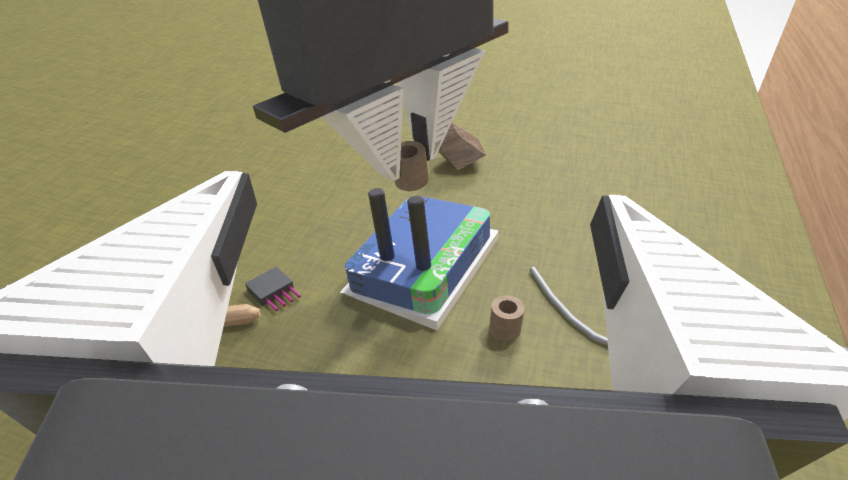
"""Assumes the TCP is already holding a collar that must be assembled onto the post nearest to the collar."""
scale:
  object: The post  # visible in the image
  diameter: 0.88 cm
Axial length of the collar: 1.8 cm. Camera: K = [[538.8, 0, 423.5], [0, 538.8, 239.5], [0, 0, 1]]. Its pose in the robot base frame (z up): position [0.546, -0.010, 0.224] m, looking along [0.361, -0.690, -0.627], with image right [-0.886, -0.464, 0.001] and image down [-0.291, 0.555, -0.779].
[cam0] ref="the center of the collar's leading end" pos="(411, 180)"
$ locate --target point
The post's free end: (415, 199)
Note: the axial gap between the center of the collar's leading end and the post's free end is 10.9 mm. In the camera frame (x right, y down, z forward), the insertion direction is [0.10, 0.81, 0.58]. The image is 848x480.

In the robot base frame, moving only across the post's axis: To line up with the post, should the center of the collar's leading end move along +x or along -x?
-x
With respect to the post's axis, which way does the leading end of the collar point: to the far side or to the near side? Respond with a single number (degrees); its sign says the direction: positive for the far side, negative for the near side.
+10
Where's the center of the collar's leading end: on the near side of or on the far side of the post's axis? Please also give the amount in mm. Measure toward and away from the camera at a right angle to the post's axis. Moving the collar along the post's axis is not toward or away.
0.7 mm to the far side
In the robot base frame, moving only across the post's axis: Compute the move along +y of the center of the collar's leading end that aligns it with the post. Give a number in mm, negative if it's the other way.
+0.3
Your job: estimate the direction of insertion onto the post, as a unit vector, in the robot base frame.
[-0.11, 0.00, -0.99]
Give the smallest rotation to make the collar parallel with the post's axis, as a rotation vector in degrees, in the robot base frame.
[9, 5, -1]
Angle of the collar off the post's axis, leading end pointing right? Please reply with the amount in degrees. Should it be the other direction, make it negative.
+1
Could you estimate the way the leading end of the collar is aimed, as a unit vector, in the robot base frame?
[-0.03, -0.16, -0.99]
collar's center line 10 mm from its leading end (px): (409, 164)
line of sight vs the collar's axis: 50°
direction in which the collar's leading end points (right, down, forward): [0.10, 0.69, 0.72]
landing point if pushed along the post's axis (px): (414, 198)
